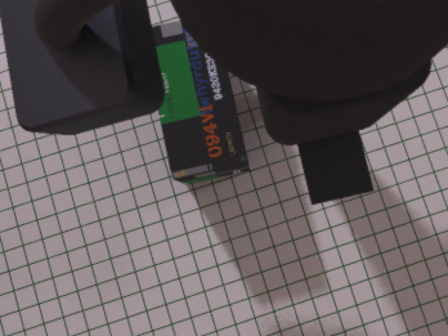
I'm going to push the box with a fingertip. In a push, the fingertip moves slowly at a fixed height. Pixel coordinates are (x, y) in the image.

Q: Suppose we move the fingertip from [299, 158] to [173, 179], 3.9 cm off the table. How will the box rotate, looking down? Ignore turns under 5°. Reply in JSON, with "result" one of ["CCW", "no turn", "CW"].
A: {"result": "CW"}
